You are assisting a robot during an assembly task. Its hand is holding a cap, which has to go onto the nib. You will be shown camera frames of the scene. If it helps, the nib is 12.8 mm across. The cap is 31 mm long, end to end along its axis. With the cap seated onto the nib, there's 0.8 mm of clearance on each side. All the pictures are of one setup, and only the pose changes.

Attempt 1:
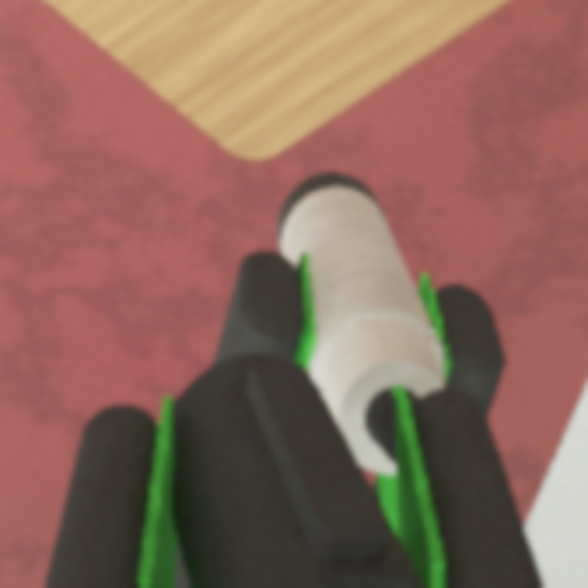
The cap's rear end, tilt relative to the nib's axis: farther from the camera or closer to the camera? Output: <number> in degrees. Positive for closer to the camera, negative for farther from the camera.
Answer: -3.0

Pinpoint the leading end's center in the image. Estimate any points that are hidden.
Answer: (244, 438)

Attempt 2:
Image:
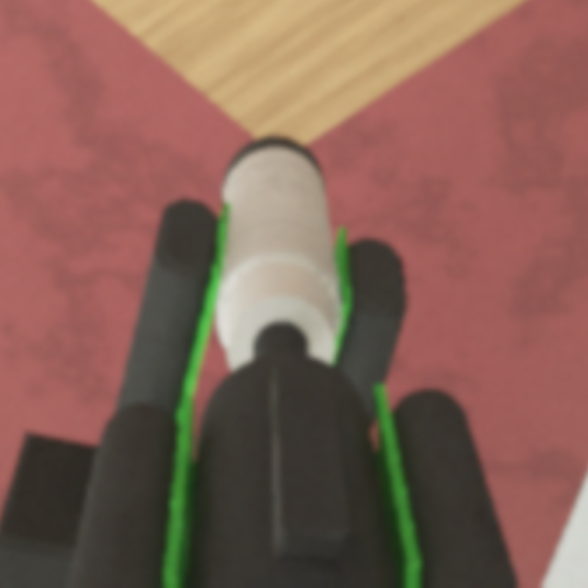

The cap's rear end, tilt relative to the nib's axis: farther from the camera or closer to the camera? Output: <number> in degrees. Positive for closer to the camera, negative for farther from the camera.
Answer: 0.0

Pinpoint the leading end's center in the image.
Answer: (284, 437)

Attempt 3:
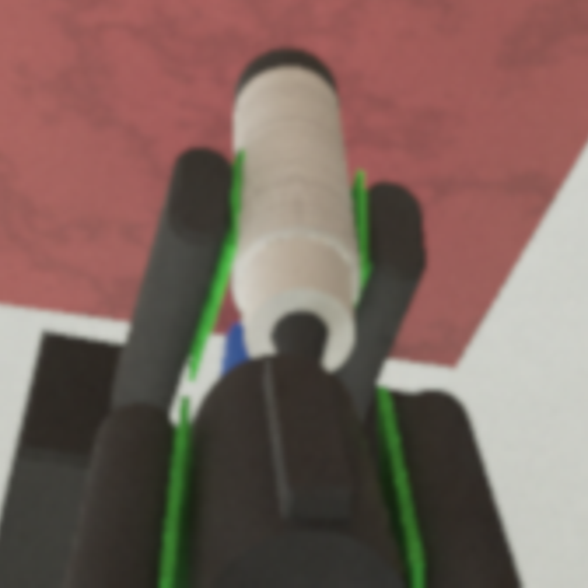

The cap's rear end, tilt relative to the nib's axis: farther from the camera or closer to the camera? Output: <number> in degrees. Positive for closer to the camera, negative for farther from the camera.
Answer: 19.4

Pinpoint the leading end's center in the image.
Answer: (275, 442)

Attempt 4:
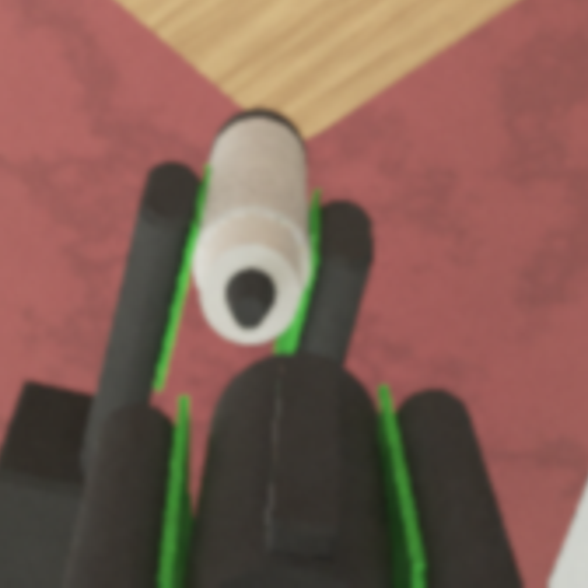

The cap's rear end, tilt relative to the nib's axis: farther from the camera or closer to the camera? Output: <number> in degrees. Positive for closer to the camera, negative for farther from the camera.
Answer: 0.3

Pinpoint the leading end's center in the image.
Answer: (295, 437)
